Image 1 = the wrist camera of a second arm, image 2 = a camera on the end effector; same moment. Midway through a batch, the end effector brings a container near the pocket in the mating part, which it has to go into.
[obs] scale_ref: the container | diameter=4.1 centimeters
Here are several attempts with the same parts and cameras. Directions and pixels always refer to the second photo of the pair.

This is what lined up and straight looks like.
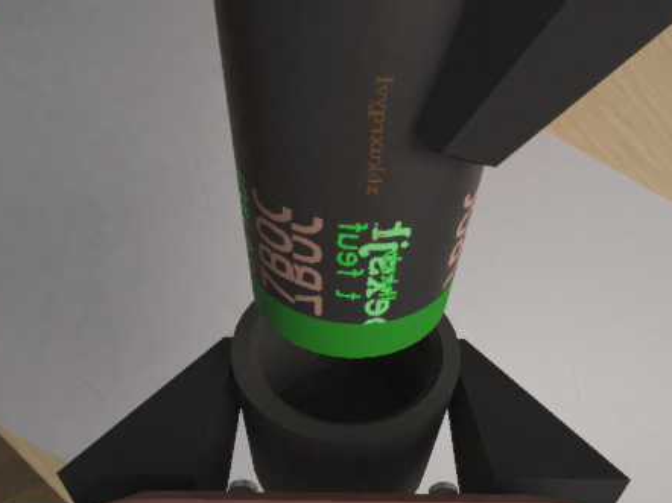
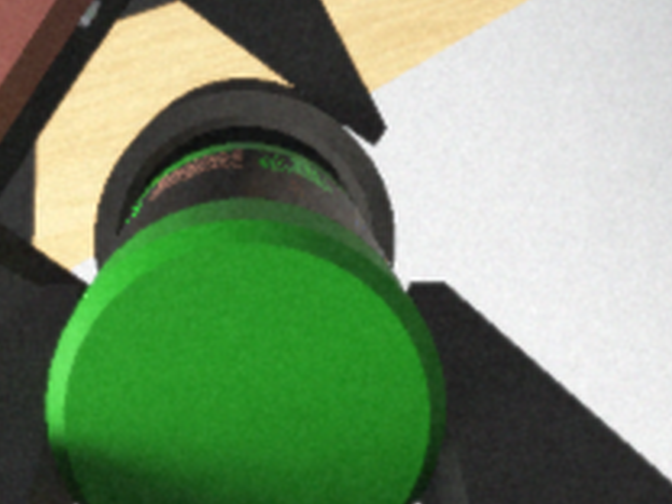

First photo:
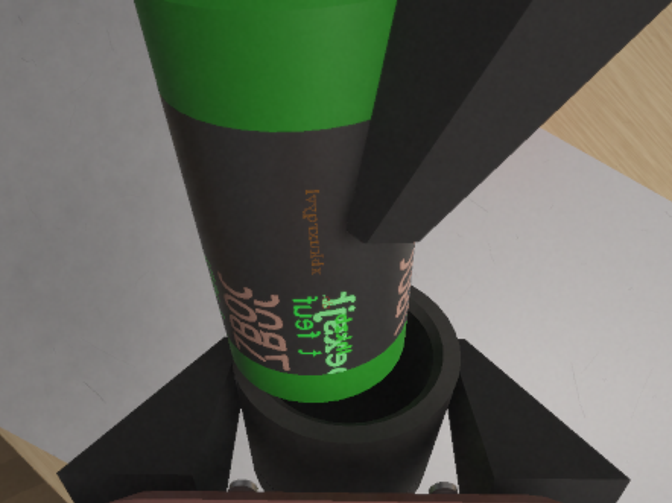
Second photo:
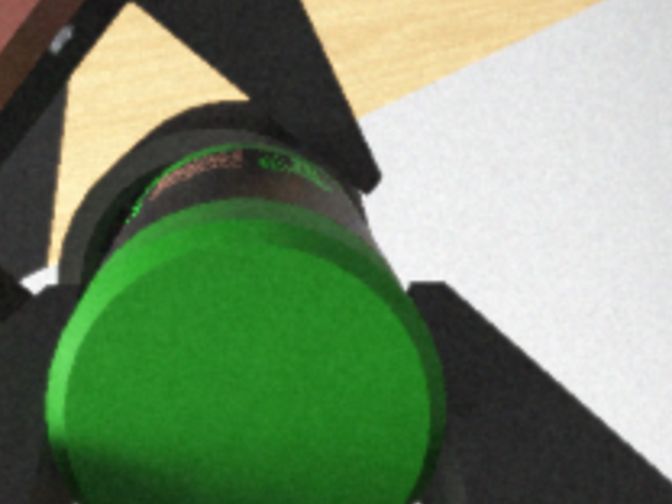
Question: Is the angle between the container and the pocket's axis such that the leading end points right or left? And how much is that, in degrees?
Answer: left, 3 degrees

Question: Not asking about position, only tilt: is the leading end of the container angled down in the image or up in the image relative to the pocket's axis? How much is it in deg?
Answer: down, 2 degrees
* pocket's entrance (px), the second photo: [218, 293]
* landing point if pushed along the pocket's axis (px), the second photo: [245, 264]
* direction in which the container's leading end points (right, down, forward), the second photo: [-0.01, -0.29, 0.96]
